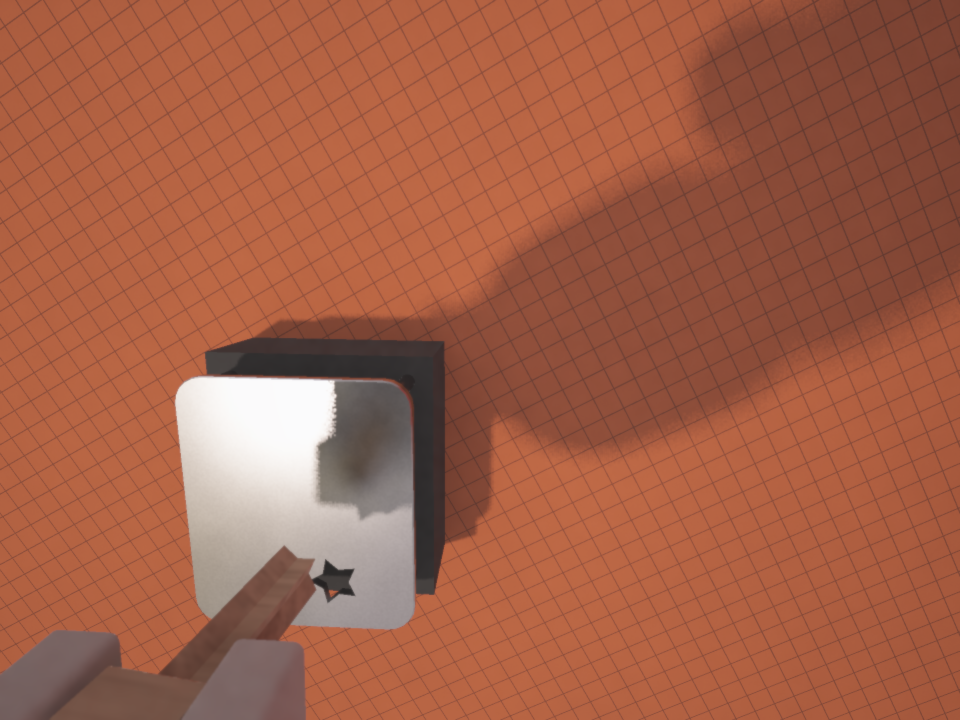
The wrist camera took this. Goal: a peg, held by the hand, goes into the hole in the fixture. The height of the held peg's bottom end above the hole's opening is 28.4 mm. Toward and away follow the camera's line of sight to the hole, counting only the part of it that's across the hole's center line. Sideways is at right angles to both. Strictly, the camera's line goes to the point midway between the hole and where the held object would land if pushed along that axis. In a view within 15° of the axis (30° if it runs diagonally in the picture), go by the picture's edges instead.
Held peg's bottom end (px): [293, 571]
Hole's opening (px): [334, 581]
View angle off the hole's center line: 38.7°
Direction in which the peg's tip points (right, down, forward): [0.17, -0.20, 0.97]
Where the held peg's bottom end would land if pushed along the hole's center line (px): [331, 515]
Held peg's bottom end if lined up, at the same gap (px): [298, 650]
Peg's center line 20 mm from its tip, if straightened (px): [255, 628]
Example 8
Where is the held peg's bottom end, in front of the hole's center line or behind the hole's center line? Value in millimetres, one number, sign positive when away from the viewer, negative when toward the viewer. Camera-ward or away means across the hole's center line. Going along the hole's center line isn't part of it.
-19.7
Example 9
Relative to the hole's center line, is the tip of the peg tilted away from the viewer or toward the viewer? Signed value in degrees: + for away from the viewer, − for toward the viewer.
-4.1
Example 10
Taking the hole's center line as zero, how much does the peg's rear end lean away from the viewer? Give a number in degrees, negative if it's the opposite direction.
4.1
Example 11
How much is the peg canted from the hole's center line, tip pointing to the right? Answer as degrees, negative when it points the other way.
5.6
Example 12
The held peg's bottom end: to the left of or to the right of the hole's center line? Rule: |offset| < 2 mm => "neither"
Left
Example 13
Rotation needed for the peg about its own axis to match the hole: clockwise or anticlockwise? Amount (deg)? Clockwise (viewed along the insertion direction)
1.2° anticlockwise
